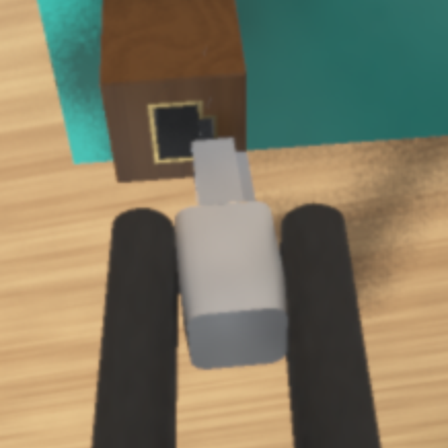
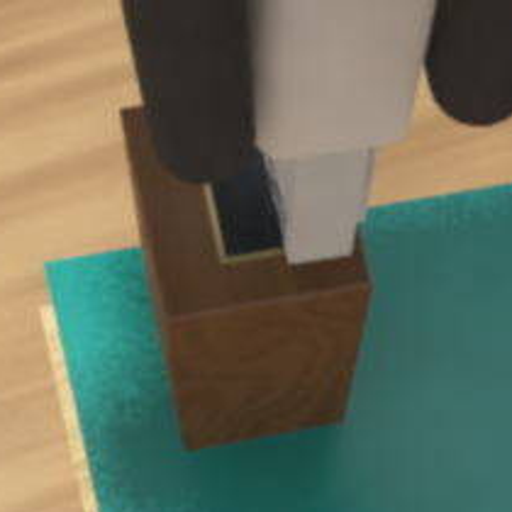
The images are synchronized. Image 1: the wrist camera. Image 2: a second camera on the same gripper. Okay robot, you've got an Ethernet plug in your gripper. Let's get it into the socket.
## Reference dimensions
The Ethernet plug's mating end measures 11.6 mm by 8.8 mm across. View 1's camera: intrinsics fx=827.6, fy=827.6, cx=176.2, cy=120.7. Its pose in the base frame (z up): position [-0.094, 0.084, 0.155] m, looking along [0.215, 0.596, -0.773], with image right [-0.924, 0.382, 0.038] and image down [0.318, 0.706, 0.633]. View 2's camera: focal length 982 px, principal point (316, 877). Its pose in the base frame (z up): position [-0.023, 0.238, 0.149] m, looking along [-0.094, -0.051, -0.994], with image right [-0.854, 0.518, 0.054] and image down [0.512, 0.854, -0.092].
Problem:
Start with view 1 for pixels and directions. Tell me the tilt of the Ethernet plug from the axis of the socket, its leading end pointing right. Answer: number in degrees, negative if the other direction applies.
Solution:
-1
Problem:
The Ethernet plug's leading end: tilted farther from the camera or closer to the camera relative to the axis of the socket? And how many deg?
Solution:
3° farther
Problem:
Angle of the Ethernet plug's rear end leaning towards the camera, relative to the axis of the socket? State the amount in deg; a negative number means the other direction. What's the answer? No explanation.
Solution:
3
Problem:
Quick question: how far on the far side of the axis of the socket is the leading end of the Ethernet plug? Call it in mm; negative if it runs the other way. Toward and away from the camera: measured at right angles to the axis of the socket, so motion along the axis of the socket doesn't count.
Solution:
5
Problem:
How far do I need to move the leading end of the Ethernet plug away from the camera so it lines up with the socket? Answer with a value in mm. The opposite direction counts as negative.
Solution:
-5
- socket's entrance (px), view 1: (177, 132)
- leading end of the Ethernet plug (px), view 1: (213, 164)
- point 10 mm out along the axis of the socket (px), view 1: (180, 178)
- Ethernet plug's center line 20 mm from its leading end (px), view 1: (226, 258)
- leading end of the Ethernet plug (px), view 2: (307, 208)
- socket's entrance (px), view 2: (246, 196)
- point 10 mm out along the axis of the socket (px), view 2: (247, 124)
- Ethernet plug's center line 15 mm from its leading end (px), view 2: (320, 83)
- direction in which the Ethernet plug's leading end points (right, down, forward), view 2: [-0.08, 0.07, 0.99]
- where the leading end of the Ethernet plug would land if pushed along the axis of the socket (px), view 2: (305, 230)
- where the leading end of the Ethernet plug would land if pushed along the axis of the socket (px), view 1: (212, 149)
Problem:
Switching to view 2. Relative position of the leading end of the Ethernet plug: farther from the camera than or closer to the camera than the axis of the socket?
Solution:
closer
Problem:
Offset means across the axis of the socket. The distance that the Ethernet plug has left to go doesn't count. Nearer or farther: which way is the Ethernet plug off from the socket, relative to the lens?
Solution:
Nearer
